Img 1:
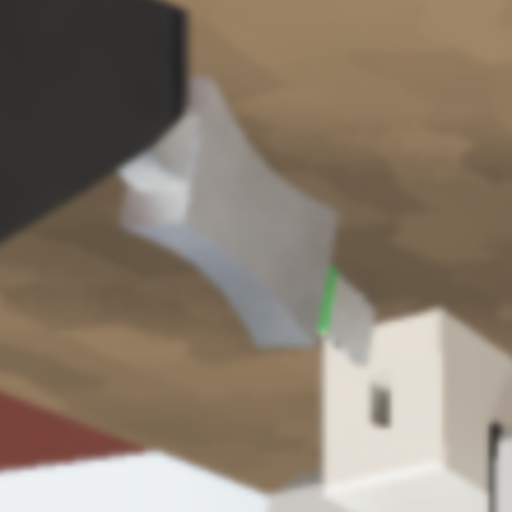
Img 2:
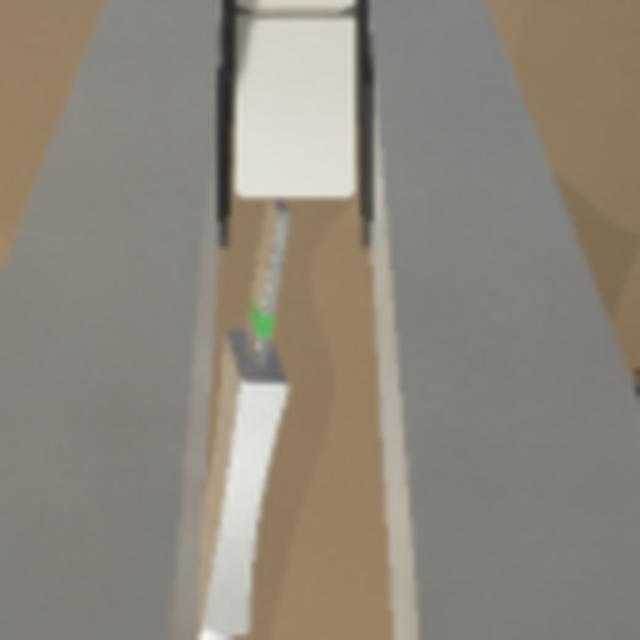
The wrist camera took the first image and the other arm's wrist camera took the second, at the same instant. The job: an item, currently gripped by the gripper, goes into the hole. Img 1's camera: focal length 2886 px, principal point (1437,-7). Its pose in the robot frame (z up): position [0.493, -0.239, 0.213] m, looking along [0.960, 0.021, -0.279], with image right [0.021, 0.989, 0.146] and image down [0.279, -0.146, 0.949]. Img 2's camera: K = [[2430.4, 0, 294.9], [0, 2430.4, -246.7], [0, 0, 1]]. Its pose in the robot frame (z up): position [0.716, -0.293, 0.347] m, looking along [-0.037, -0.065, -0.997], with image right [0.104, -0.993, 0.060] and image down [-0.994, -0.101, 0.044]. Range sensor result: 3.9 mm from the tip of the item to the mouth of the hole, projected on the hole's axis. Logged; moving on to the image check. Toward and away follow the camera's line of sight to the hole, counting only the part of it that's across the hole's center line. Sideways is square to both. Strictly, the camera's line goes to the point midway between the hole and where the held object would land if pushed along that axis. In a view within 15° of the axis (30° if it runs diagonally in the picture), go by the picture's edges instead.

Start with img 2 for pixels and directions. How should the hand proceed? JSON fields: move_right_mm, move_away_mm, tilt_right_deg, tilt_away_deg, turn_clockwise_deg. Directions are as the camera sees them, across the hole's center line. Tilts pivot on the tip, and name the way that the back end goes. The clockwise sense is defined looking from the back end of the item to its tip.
{"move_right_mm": 1.1, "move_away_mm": -2.3, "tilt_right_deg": 9, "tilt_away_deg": 1, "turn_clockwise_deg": -10}
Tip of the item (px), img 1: (365,343)
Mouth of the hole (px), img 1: (379,398)
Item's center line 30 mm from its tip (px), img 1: (180,165)
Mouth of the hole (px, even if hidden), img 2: (295,166)
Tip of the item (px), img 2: (280,205)
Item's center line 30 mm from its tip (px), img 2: (220,576)
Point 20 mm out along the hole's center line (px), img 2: (295,422)
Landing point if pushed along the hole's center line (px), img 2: (280,154)
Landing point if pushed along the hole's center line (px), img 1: (395,362)
